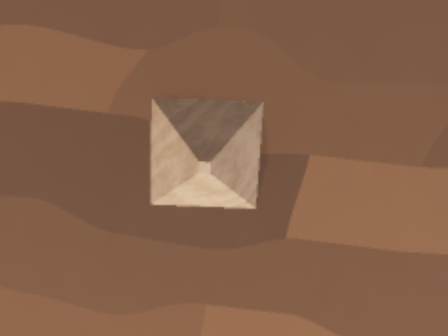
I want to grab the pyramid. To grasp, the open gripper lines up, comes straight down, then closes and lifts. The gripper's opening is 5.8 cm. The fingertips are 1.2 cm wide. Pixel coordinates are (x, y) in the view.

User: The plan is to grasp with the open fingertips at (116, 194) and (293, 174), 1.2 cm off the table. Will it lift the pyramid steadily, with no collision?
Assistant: No
